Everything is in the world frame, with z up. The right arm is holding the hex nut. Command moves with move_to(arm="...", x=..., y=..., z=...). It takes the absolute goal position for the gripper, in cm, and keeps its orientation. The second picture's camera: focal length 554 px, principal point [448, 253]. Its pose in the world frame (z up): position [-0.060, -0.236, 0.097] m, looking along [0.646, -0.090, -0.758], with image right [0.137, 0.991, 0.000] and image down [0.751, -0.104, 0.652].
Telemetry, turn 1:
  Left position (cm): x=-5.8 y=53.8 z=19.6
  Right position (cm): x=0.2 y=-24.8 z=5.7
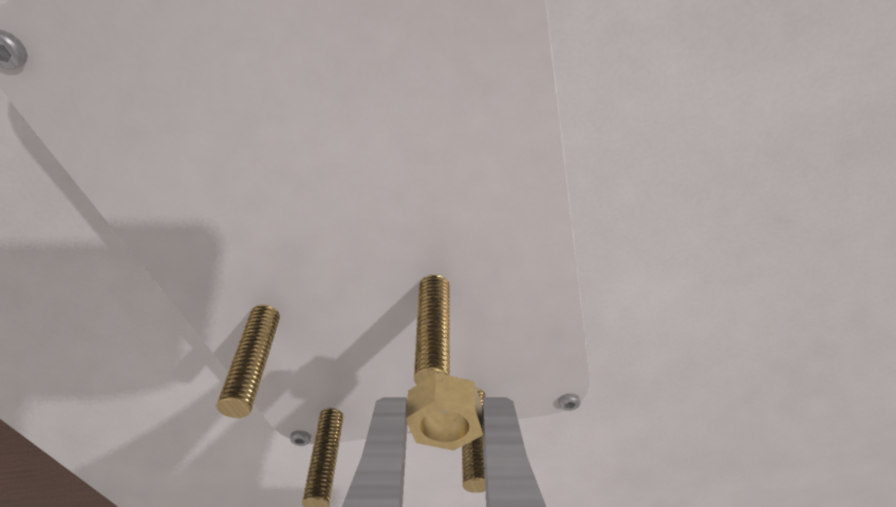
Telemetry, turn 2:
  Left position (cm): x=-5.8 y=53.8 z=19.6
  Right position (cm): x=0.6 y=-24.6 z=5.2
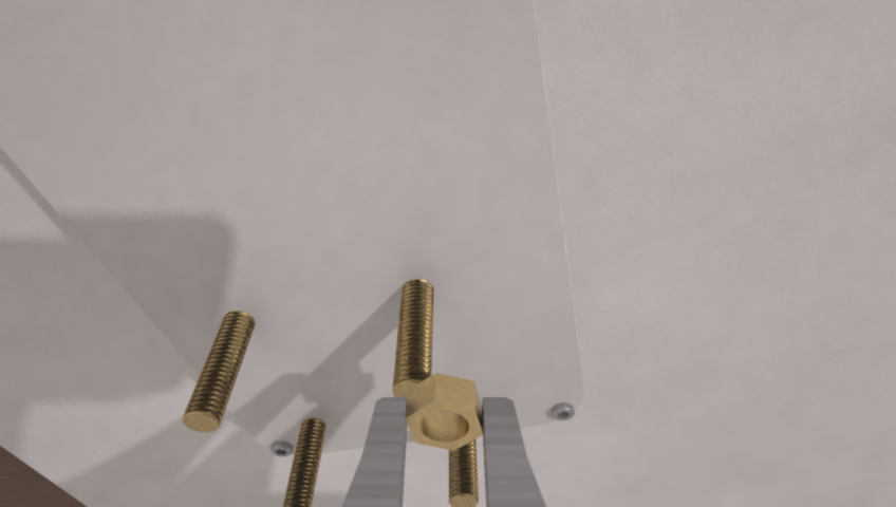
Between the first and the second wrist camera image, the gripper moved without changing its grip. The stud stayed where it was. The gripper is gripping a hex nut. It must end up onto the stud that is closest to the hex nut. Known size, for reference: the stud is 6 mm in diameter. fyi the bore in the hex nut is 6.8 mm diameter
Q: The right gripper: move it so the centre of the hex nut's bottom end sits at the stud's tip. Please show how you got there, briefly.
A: Now at x=0.6 y=-24.6 z=5.2
Move by x=0.2 y=-0.5 z=-0.3
x: 0.6 + 0.2 = 0.8
y: -24.6 - 0.5 = -25.1
z: 5.2 - 0.3 = 4.9
Answer: move_to(arm="right", x=0.8, y=-25.1, z=4.9)

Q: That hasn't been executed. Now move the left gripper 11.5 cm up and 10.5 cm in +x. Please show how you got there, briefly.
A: Now at x=-5.8 y=53.8 z=19.6
Move by x=10.5 y=0.0 z=11.5
x: -5.8 + 10.5 = 4.7
y: 53.8 + 0.0 = 53.8
z: 19.6 + 11.5 = 31.1
Answer: move_to(arm="left", x=4.7, y=53.8, z=31.1)
